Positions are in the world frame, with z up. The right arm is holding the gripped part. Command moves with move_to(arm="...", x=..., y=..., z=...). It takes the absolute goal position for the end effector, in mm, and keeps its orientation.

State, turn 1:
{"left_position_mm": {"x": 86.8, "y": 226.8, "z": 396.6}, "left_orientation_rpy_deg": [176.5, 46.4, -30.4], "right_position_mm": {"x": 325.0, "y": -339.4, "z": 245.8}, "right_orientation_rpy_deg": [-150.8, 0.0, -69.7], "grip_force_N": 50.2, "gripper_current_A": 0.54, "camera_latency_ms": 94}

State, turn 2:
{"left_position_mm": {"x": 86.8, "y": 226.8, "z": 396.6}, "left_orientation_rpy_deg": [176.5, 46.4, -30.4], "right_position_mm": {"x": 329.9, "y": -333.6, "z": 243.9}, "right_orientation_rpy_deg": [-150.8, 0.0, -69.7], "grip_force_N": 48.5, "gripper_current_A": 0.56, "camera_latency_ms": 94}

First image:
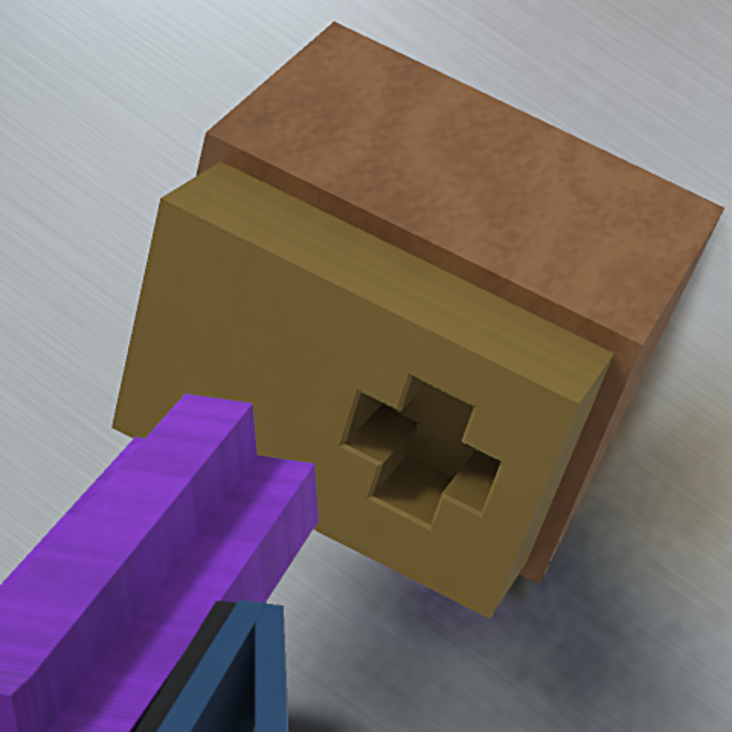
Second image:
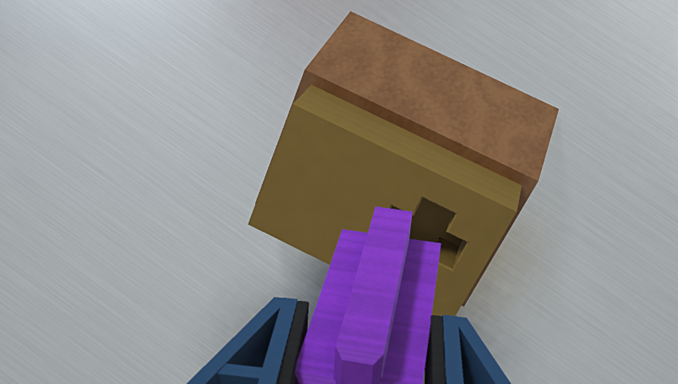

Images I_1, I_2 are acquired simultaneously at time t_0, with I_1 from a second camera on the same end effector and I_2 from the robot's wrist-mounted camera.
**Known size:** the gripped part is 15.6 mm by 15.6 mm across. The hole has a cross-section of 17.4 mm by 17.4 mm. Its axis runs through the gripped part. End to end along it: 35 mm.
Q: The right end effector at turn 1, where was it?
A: {"x": 325.0, "y": -339.4, "z": 245.8}
